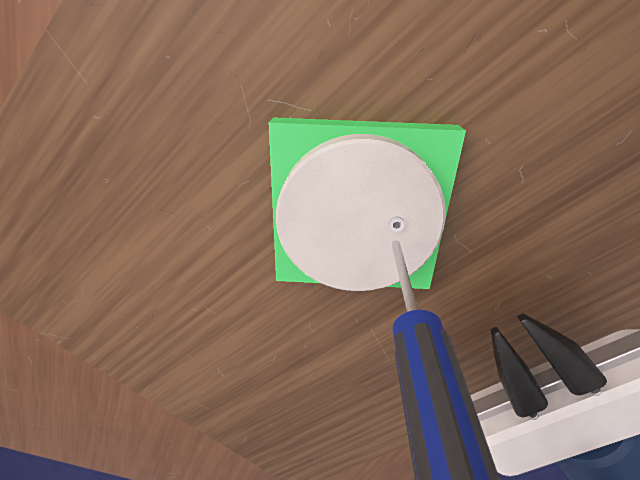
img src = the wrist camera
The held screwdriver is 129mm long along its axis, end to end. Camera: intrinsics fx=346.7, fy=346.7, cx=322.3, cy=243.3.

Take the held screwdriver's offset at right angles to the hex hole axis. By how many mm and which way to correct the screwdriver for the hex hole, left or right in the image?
2.9 mm right
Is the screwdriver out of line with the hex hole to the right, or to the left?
left
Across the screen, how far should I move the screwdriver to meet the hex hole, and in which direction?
2.9 mm to the right
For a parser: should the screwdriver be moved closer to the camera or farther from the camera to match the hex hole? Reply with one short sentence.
It should be moved closer to the camera.
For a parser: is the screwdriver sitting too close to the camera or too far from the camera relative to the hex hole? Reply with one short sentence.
It is too far from the camera.
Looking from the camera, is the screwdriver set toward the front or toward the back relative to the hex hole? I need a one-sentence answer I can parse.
It is set toward the back.
